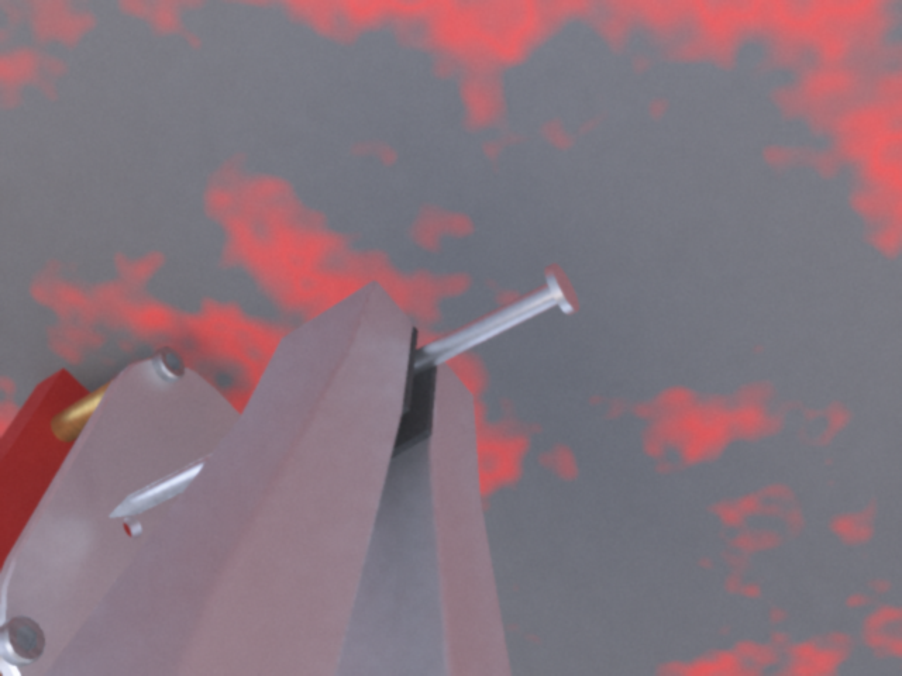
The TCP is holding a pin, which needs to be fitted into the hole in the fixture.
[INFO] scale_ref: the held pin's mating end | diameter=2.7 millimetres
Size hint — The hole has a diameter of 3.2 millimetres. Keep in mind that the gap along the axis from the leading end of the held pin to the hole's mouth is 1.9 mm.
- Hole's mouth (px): [132, 527]
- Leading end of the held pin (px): [110, 516]
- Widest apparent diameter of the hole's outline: 24 px
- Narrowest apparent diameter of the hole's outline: 16 px
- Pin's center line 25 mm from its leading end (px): [259, 441]
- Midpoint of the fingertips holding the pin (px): [378, 369]
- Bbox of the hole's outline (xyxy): [123, 516, 141, 538]
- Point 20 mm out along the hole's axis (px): [240, 469]
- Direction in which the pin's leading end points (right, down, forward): [-0.84, 0.43, 0.34]
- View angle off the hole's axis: 48°
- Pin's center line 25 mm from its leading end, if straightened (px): [250, 439]
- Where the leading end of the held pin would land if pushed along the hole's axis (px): [100, 521]
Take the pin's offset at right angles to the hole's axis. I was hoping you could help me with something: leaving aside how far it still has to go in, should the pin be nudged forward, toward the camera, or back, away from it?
back
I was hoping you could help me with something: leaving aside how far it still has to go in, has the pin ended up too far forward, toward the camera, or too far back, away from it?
forward
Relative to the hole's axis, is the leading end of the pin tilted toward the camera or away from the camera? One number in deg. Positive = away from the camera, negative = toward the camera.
-4
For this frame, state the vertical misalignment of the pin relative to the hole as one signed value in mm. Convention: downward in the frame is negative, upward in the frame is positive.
+3 mm
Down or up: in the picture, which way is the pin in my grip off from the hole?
up
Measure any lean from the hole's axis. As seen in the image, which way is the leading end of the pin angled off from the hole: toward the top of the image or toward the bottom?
top
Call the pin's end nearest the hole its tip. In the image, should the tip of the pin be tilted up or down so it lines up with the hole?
down
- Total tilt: 4°
